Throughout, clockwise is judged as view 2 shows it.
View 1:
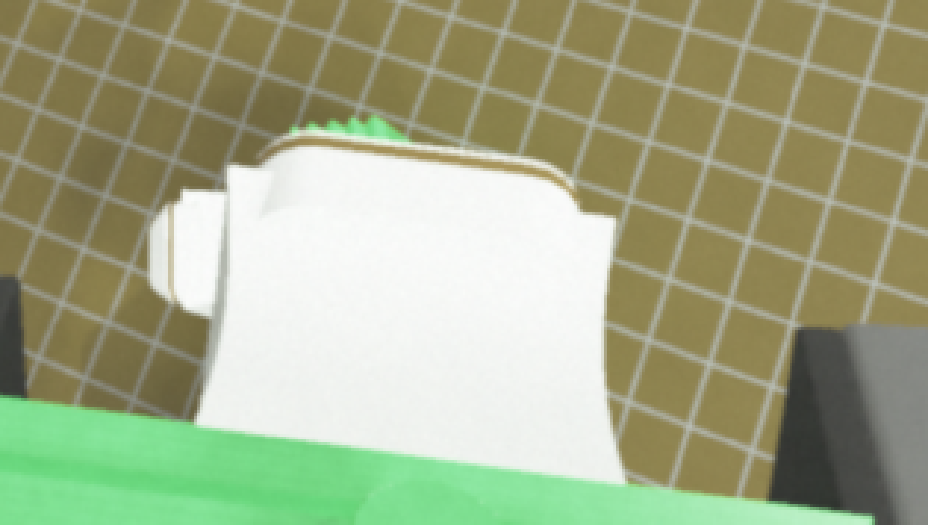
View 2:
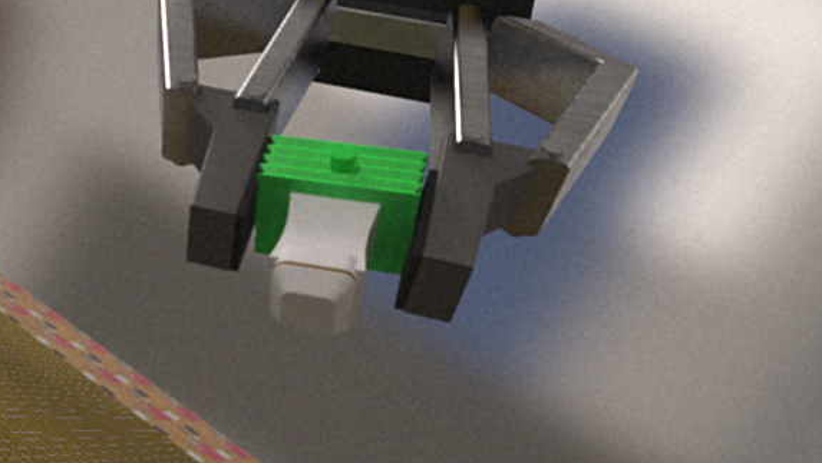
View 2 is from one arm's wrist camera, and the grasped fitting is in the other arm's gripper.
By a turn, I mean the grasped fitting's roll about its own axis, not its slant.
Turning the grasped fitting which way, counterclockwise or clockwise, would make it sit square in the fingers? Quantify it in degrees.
clockwise, 5 degrees
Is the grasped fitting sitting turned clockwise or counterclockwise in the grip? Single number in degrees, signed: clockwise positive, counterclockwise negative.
-5
